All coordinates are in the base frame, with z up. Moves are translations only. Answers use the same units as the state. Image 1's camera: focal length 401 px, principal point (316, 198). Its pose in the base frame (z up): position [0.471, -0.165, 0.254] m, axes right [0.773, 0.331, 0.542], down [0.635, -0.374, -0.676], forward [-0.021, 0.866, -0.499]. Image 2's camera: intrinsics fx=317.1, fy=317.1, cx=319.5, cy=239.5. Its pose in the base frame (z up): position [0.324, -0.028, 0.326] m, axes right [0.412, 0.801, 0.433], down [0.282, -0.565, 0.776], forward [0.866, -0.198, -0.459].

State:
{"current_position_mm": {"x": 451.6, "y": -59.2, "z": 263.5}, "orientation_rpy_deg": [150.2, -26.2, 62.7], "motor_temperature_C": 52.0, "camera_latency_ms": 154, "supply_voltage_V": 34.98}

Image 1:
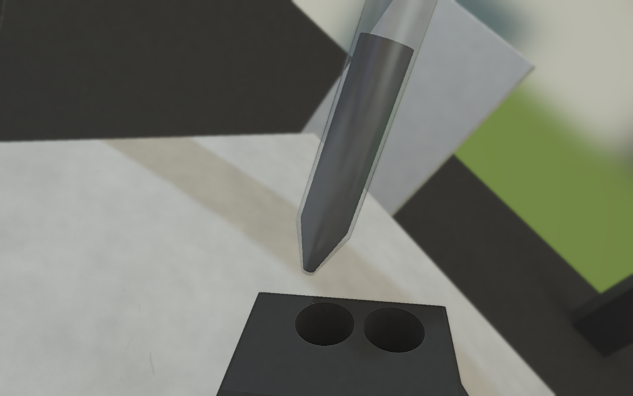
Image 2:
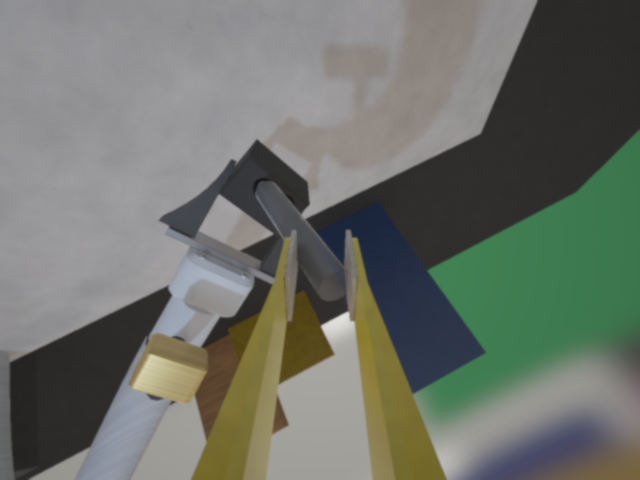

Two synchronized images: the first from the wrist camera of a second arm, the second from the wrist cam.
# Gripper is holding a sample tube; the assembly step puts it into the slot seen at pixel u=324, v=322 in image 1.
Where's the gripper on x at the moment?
451.6 mm

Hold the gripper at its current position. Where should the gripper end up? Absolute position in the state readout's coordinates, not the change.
{"x": 451.6, "y": -59.2, "z": 263.5}
